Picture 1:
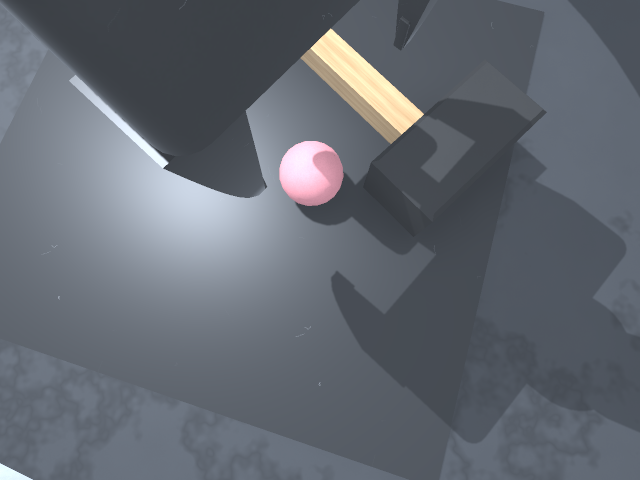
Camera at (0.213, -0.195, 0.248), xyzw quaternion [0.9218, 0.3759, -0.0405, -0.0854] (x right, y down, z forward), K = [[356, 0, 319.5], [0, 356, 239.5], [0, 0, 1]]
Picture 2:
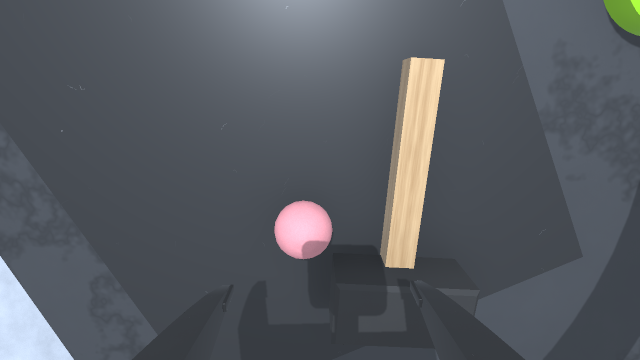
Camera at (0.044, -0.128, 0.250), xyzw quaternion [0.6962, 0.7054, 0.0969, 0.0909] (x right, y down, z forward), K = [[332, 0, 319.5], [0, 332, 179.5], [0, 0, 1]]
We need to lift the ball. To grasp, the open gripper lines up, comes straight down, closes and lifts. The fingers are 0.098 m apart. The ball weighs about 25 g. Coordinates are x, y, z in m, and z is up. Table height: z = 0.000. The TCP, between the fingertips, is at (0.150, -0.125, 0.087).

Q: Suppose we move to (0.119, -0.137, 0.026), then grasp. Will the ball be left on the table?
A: Yes

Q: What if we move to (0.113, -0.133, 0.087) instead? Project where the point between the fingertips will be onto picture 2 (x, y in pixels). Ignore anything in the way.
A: (307, 223)

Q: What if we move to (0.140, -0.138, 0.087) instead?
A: (298, 269)

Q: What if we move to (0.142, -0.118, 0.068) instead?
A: (333, 256)

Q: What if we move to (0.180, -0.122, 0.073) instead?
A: (324, 315)

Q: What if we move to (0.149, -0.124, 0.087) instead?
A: (322, 283)

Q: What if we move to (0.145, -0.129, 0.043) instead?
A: (315, 243)

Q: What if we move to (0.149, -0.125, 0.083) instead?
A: (321, 279)
